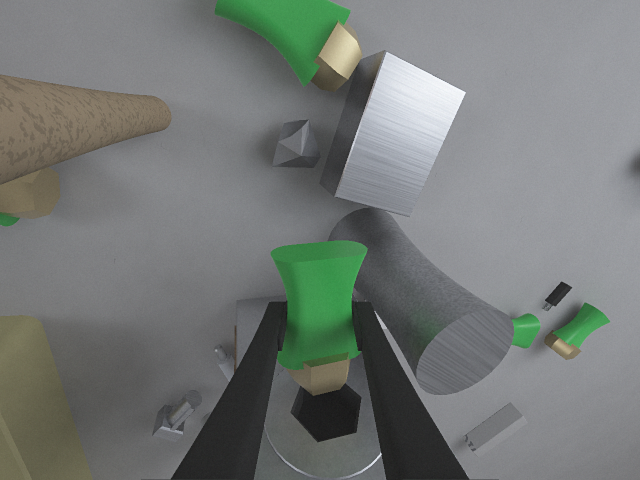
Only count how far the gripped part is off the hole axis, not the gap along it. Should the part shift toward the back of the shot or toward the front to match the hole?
Toward the front

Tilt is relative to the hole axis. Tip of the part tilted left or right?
Right

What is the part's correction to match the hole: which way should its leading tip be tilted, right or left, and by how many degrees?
Left, 4 degrees

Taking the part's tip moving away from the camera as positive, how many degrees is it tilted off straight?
-6°

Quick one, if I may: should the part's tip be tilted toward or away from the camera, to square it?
Away

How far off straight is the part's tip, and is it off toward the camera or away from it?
6°, toward the camera

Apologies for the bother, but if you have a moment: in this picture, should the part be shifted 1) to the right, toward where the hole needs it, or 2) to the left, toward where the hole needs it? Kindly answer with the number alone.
1

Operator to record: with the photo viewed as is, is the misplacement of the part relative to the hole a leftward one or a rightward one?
Leftward

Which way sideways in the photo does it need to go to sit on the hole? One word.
right
